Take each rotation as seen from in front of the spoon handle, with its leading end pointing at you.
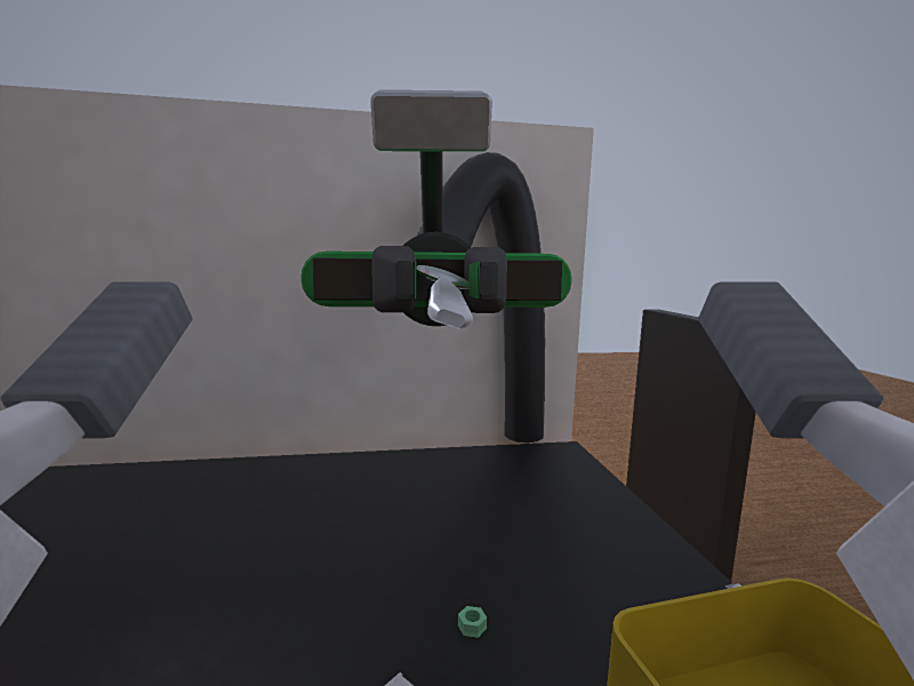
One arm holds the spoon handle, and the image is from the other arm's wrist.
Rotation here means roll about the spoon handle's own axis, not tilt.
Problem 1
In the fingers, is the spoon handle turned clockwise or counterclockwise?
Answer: clockwise
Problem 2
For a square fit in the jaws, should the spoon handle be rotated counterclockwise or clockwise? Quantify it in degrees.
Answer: counterclockwise, 18 deg
